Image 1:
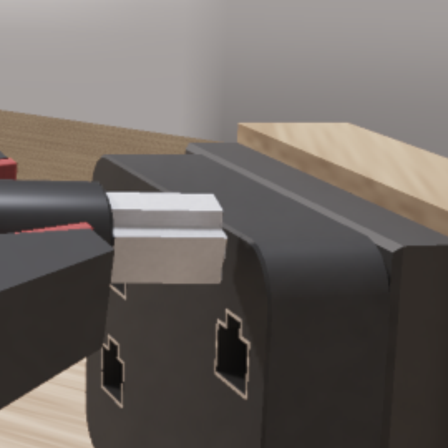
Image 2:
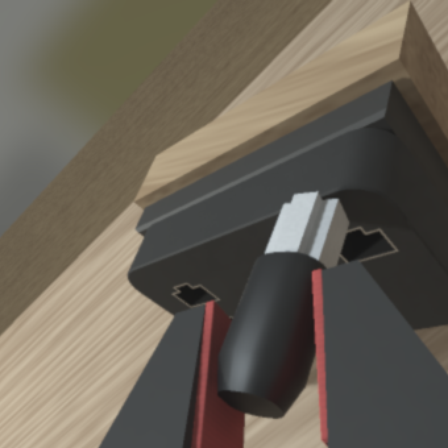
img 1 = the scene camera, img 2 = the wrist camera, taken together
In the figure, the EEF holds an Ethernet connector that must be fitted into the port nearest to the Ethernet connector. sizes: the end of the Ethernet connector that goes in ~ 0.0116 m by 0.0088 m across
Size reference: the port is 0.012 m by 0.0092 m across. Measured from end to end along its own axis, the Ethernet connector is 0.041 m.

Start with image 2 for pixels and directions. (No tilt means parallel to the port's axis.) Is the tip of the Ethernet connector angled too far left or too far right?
Too far right

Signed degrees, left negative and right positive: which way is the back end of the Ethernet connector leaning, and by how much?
-3.5°

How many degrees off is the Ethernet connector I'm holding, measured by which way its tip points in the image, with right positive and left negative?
3.5°

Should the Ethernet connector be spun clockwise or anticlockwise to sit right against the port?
anticlockwise

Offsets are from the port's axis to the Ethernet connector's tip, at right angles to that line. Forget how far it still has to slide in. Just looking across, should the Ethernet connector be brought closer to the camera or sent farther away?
farther away

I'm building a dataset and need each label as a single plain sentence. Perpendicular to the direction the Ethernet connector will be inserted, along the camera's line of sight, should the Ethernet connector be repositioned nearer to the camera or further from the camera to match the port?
It should be repositioned further from the camera.

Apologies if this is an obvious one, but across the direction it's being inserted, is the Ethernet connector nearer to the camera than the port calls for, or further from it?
nearer

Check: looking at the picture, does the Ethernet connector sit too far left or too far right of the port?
Too far left

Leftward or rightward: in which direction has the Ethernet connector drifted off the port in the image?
Leftward

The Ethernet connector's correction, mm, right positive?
10.9 mm
